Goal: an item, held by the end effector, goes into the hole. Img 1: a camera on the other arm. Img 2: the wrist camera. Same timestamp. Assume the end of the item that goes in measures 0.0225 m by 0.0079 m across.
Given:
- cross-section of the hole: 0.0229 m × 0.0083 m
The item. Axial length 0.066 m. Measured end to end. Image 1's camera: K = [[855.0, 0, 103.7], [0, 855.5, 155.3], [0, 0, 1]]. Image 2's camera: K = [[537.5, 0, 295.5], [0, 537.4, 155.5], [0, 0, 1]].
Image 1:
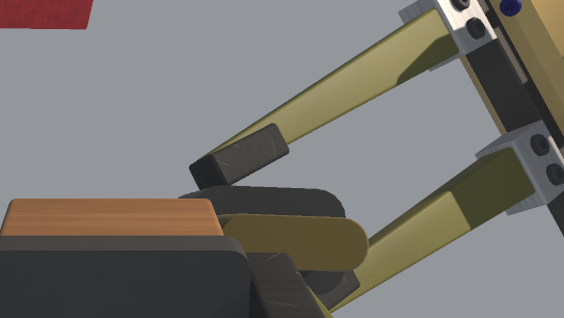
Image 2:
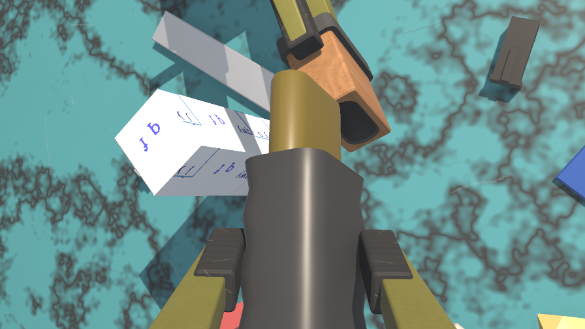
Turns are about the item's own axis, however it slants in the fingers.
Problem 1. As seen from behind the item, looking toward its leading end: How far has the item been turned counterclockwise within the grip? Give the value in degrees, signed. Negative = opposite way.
29
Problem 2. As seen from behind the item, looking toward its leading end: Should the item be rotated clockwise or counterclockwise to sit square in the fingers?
clockwise
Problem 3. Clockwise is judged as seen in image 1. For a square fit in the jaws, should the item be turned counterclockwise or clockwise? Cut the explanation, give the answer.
counterclockwise
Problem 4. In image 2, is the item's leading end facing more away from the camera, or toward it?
away
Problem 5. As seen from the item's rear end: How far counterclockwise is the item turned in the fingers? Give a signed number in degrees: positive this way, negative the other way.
29
